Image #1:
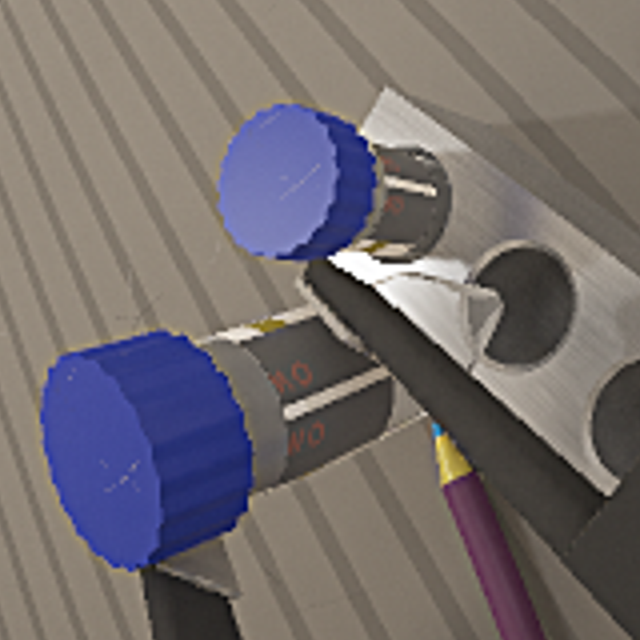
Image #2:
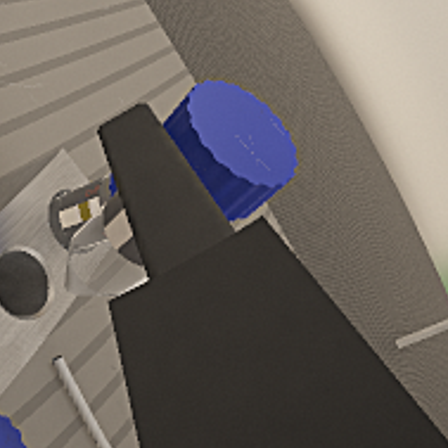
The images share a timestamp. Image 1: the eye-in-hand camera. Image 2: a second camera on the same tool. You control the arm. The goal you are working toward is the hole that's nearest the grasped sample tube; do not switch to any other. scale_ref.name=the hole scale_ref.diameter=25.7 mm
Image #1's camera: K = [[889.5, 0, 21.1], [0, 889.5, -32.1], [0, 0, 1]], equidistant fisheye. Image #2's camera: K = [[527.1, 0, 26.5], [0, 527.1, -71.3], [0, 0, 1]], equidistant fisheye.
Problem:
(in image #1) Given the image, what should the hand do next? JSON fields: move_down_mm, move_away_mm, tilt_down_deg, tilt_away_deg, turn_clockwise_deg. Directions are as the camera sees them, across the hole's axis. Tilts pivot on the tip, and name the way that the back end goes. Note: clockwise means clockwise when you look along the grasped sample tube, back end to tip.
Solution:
{"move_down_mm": 0.3, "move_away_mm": 5.5, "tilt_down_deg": -17, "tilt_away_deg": -9, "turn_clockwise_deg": 0}
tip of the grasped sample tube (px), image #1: (489, 305)
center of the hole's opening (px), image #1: (516, 306)
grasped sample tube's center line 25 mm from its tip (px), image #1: (405, 345)
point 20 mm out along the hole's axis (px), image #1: (475, 306)
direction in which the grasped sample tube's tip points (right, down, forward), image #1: [0.90, -0.02, 0.44]
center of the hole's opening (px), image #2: (24, 282)
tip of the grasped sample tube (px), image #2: (73, 286)
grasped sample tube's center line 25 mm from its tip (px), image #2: (112, 254)
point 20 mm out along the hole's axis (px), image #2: (63, 273)
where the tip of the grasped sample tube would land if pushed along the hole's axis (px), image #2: (23, 297)
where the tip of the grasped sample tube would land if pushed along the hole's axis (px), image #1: (539, 305)
